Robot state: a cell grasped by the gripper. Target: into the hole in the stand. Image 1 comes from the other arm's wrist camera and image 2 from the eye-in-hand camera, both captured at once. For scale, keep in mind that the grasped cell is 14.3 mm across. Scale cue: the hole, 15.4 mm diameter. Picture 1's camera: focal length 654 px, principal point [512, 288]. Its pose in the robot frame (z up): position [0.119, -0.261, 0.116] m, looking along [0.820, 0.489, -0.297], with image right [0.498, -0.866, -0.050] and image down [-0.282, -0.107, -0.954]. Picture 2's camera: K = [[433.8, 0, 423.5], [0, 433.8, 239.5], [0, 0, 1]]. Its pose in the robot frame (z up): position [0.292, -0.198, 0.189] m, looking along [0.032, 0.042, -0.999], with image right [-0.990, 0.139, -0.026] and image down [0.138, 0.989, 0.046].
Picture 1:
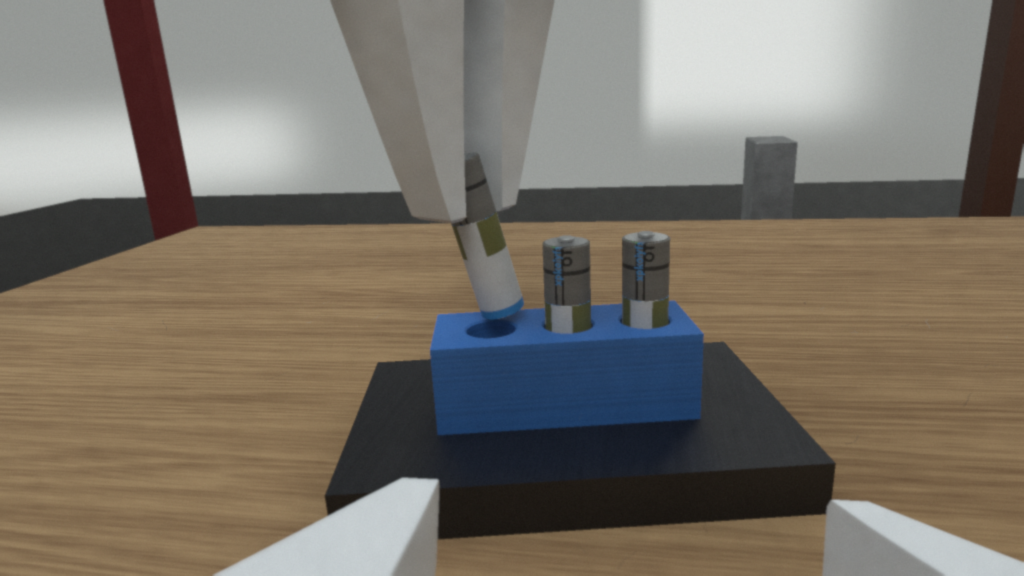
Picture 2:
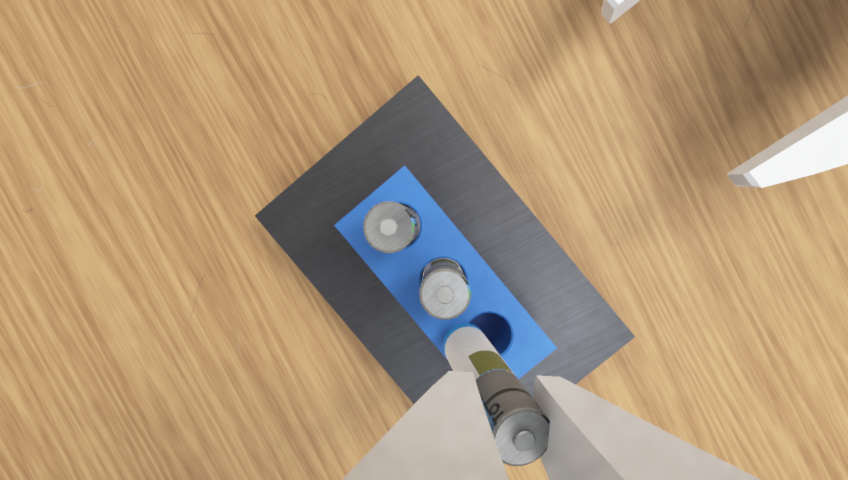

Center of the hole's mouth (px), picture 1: [490, 328]
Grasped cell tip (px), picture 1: [503, 309]
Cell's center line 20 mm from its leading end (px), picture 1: [485, 252]
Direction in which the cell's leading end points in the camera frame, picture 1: [0.28, 0.89, 0.35]
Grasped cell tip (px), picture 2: [463, 343]
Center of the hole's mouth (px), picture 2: [489, 335]
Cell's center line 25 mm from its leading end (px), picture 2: [487, 381]
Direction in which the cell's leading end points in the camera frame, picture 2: [-0.17, -0.18, 0.97]
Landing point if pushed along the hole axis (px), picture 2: [463, 340]
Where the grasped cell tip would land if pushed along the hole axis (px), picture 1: [503, 318]
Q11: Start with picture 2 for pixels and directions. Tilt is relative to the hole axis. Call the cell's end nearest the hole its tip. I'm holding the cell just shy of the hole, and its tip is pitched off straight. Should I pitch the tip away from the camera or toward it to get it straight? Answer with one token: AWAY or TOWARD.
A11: AWAY
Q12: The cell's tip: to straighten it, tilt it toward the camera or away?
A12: Away, by 11°.
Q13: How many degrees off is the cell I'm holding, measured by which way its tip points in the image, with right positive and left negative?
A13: -8°
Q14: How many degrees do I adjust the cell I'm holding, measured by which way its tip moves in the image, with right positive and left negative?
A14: 8°
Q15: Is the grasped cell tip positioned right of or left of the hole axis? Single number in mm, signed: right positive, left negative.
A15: -8.8
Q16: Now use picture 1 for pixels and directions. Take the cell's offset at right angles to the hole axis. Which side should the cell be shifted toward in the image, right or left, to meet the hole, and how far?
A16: Left, 4.2 mm
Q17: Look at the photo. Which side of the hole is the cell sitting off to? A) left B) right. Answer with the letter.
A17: B
